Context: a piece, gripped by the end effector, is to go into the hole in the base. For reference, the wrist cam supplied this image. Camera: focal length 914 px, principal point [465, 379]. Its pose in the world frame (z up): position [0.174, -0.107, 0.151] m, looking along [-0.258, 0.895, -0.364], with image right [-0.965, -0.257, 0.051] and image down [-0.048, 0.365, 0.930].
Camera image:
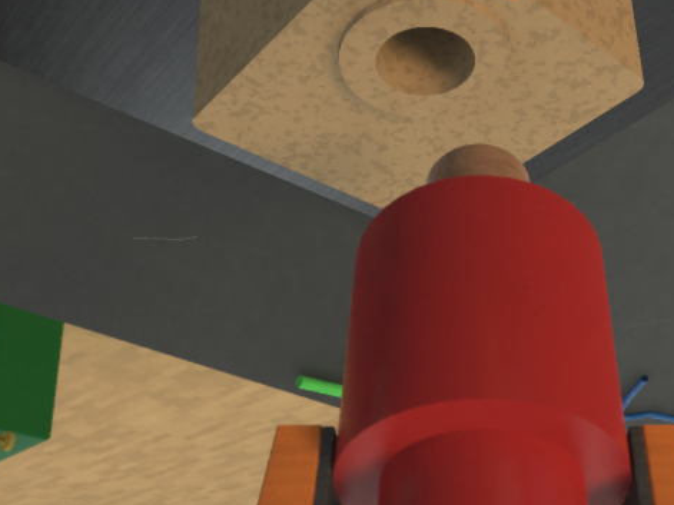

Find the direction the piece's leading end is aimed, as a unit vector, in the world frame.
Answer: [-0.12, 0.27, -0.96]
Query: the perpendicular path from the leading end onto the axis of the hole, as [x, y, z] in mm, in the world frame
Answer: [7.7, 1.4, 0.0]
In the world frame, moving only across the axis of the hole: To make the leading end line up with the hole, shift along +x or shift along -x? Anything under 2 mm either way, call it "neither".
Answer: +x
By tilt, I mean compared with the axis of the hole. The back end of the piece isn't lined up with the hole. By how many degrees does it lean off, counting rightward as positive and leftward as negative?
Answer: -2°
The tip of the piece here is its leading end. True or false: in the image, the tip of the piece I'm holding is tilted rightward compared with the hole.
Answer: True
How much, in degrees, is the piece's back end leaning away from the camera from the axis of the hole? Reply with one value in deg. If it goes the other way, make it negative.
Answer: -17
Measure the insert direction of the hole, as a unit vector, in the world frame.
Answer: [0.00, 0.00, -1.00]
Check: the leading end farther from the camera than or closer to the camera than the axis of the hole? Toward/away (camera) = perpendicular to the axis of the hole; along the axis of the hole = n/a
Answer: Farther
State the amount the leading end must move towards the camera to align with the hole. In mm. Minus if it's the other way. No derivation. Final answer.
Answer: +0.8
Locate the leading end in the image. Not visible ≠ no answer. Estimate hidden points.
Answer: [478, 184]
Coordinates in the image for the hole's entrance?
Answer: [425, 63]
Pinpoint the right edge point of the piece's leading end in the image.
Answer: [527, 183]
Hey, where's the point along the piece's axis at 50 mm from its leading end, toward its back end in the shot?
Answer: [481, 430]
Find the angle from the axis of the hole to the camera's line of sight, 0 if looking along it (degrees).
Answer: 49°
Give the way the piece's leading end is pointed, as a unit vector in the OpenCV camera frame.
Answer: [0.00, -0.79, 0.62]
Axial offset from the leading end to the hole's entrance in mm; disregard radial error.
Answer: 25.1 mm
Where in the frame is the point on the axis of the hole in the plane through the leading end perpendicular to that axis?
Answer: [430, 184]
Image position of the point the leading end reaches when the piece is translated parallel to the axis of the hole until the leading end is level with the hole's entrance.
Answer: [470, 63]
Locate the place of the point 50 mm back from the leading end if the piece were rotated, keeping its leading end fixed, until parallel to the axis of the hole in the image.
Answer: [497, 474]
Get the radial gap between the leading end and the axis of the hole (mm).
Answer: 7.9 mm
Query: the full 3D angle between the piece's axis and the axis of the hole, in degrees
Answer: 17°
